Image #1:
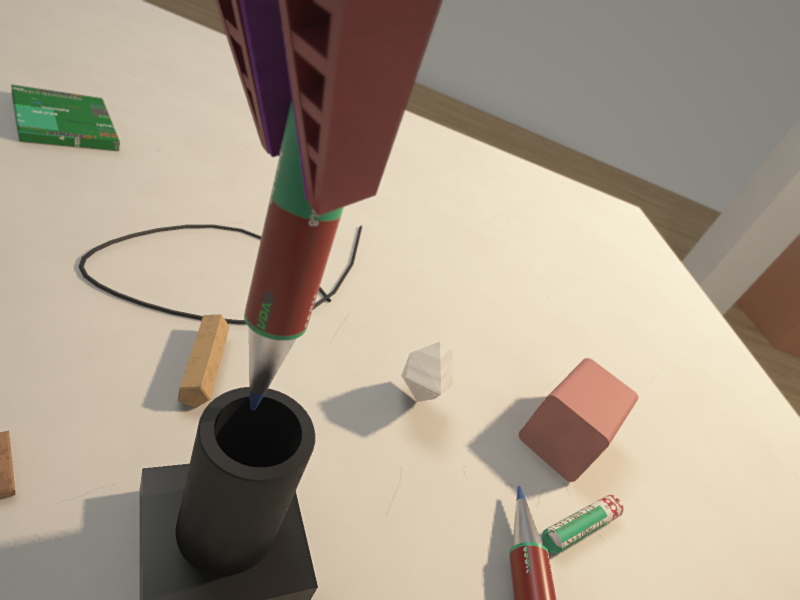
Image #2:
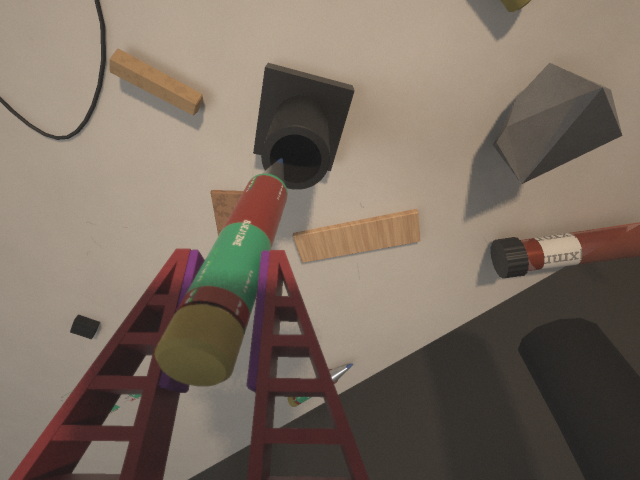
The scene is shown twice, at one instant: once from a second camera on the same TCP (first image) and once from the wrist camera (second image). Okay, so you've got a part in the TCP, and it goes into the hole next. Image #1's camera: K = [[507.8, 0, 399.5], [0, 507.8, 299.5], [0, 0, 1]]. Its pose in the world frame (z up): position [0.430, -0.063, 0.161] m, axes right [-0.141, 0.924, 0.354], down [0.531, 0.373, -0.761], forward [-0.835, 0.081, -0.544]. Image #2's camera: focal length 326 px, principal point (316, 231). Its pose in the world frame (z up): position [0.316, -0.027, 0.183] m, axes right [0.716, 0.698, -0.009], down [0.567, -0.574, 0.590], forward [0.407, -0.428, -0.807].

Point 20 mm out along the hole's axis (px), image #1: (277, 373)
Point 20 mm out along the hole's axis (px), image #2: (292, 182)
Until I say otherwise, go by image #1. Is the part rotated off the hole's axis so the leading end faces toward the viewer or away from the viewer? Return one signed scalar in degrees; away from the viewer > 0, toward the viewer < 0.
-4
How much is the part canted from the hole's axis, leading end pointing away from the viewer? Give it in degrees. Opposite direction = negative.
-4
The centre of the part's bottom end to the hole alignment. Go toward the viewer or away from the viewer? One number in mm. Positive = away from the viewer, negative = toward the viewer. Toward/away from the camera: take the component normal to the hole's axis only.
-5
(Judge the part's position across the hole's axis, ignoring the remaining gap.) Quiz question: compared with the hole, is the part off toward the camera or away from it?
Away from it
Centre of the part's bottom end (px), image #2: (281, 159)
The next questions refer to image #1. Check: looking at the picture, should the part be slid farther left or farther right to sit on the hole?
Farther right
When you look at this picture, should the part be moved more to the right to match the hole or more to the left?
right
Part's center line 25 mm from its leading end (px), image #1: (273, 330)
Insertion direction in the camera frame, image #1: [-0.35, 0.76, 0.54]
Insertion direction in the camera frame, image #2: [0.01, -0.59, 0.81]
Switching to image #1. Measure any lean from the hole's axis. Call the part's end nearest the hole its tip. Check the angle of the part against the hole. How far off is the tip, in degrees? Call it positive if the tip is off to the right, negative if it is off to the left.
+2°
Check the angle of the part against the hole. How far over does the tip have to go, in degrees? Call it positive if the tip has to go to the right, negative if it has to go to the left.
-2°
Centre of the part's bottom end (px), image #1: (252, 408)
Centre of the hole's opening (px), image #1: (259, 429)
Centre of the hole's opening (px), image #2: (295, 159)
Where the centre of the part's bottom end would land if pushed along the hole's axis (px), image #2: (281, 158)
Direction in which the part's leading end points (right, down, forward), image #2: [0.08, -0.57, 0.81]
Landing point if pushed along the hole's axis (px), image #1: (252, 411)
